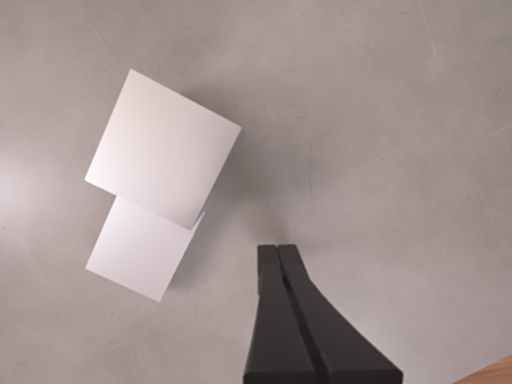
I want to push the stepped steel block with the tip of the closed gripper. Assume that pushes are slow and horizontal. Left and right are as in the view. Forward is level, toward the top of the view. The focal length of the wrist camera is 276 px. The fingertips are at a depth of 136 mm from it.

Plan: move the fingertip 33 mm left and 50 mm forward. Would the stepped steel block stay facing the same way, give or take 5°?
No.
